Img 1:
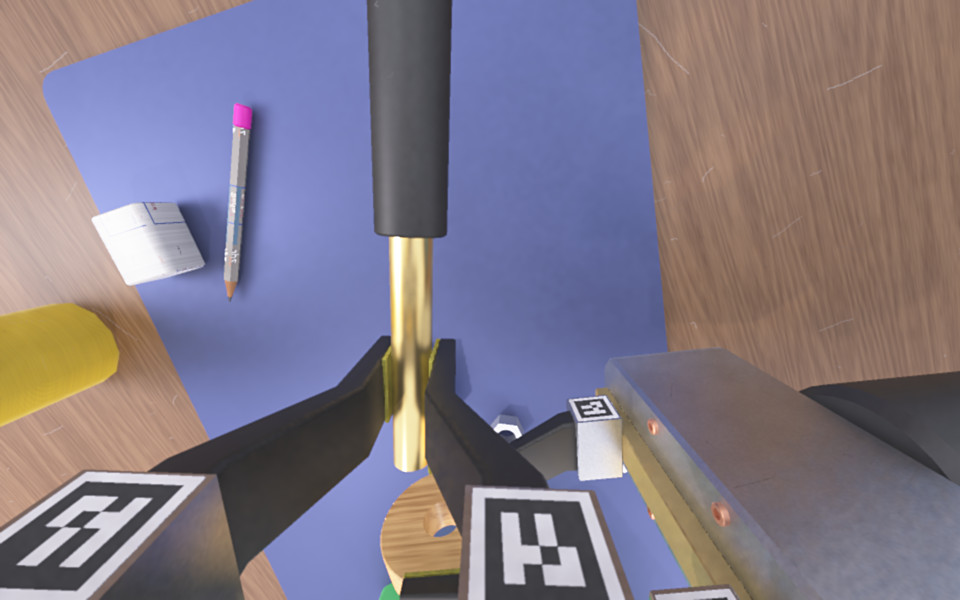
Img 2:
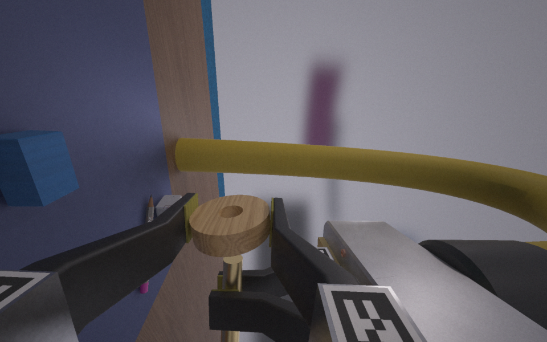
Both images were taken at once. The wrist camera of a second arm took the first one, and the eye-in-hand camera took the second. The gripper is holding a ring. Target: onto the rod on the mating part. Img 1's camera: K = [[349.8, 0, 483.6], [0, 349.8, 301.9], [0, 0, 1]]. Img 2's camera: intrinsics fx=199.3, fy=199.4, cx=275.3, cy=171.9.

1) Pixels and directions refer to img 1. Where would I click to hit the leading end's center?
(442,518)
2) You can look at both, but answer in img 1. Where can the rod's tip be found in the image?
(412,458)
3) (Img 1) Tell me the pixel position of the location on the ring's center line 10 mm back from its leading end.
(448,541)
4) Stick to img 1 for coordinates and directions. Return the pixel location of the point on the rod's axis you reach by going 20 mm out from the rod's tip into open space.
(412,515)
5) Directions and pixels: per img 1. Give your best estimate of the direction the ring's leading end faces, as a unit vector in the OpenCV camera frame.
[-0.15, -0.93, -0.35]
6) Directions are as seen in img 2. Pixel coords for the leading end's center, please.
(233,230)
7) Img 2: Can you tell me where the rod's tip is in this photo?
(233,258)
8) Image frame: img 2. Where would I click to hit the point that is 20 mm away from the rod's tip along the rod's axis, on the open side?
(234,222)
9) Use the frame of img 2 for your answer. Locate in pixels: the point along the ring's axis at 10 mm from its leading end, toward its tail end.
(231,212)
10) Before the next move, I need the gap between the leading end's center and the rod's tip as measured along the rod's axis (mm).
20
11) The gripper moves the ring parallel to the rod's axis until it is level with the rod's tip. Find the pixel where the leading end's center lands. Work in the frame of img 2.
(231,268)
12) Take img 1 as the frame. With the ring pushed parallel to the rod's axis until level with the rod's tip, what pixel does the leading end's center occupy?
(443,462)
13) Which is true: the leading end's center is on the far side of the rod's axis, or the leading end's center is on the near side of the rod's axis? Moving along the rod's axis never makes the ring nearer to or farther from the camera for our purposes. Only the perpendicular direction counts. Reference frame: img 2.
near side
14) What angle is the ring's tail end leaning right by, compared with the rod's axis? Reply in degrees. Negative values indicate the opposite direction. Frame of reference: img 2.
-7
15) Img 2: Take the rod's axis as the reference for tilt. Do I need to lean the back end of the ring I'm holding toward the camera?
No.
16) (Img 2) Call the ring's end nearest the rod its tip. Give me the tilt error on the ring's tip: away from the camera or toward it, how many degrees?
Away from the camera, 10°
